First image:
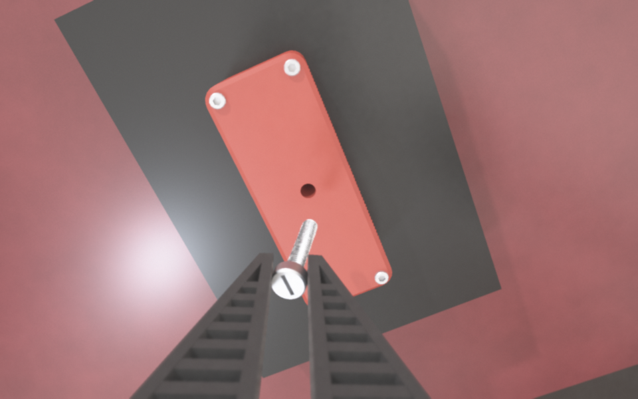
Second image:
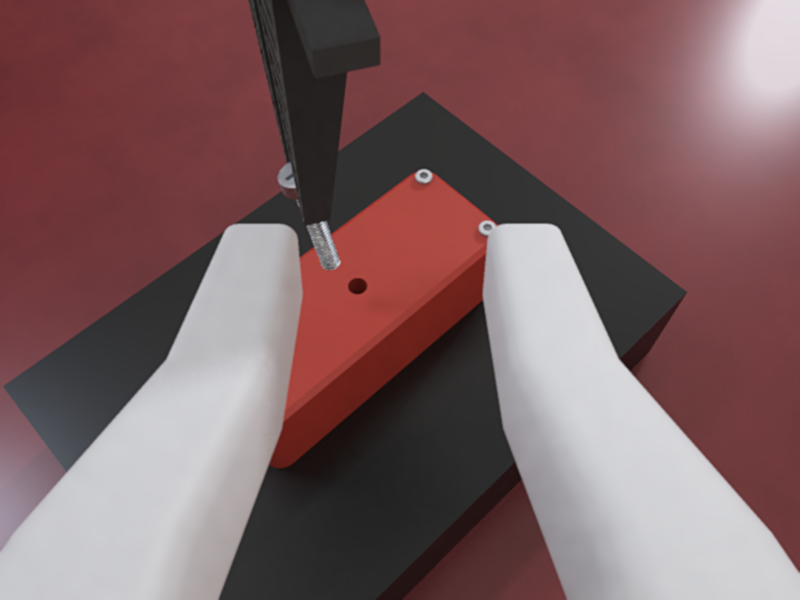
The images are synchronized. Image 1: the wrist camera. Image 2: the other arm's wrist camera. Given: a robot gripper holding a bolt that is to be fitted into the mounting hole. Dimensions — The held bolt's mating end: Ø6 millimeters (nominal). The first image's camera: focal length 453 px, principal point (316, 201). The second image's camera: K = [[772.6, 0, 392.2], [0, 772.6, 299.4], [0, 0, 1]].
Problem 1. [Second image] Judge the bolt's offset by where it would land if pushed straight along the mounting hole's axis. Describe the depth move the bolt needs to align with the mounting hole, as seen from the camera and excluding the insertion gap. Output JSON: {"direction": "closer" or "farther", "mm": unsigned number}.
{"direction": "farther", "mm": 2.1}

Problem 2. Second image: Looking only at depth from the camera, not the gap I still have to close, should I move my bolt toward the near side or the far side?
Toward the far side.

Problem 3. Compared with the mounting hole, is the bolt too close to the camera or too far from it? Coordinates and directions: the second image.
Too close

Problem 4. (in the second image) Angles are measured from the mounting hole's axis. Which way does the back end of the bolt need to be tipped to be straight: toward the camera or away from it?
The back end needs to be tipped toward the camera.

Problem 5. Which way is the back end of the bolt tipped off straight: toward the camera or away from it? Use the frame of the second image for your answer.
The back end is tipped away from the camera.

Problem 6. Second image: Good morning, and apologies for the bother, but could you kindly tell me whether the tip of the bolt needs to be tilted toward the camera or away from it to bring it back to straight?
Away

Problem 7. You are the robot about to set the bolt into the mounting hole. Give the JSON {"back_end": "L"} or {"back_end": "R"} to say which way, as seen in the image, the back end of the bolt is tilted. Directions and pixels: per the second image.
{"back_end": "L"}

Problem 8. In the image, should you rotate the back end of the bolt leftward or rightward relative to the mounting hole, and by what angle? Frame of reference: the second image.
Rightward, 9°

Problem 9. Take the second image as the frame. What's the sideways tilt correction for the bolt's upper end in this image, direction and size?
Right, 9°

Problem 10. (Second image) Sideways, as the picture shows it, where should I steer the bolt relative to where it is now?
Further right

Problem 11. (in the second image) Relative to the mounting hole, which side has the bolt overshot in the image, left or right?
Left
